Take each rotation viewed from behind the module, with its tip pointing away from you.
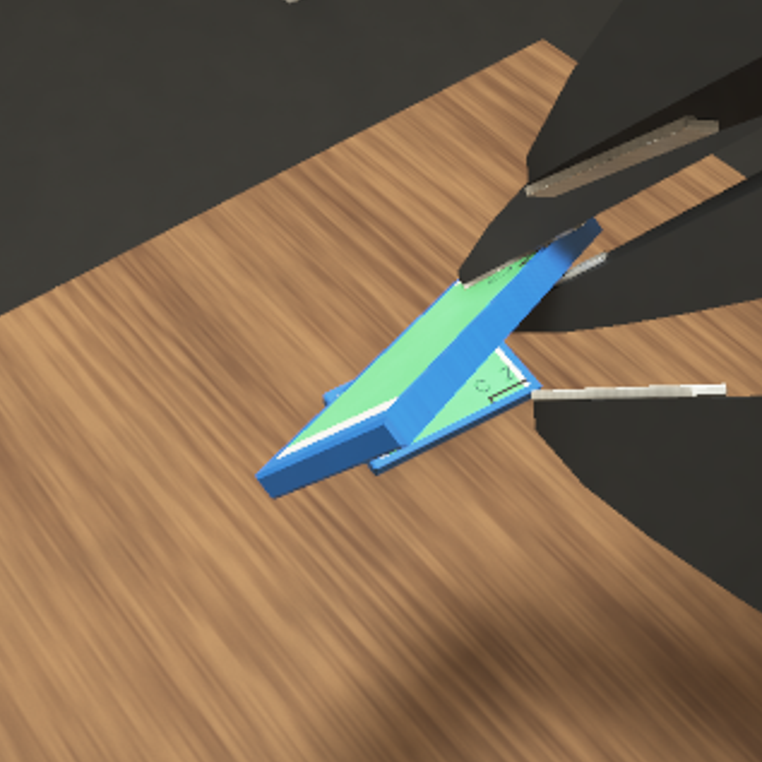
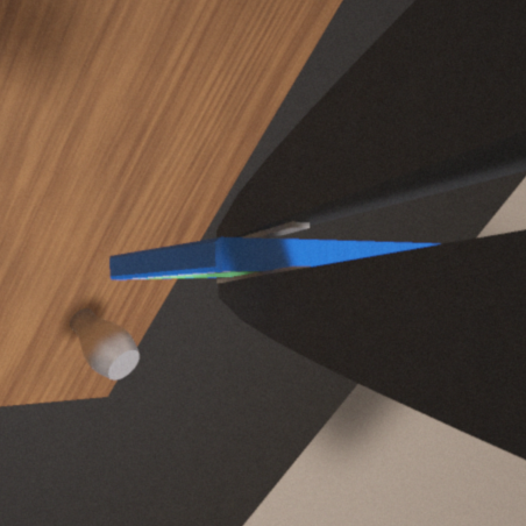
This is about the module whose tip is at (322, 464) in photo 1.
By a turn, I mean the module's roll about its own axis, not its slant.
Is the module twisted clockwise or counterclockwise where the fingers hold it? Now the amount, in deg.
clockwise, 2 degrees
